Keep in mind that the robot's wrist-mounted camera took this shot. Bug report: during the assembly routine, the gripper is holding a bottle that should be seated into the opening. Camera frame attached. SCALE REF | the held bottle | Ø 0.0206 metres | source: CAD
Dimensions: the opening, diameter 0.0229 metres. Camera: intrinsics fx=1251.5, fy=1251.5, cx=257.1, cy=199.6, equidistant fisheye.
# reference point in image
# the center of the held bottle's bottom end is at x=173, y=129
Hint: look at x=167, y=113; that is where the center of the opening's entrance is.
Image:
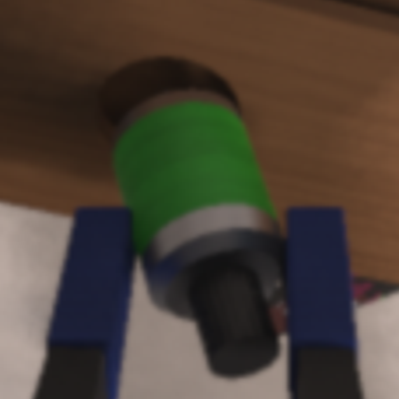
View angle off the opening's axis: 41.6°
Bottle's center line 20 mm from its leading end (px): x=204, y=228
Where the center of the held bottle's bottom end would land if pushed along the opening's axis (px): x=174, y=115

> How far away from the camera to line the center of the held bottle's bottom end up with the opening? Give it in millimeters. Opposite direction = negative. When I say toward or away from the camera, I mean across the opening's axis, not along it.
0

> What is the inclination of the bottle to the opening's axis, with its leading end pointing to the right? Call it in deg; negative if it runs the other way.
-15.8

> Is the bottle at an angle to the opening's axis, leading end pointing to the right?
No
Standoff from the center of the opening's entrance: 3 mm
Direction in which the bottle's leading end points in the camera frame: [-0.26, -0.75, 0.61]
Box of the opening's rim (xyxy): [94, 56, 240, 166]

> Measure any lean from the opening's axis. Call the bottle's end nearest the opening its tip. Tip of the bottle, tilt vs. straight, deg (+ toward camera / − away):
3.6°

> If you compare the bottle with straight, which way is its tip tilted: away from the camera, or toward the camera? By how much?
Toward the camera, 3.6 degrees
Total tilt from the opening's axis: 16.2°
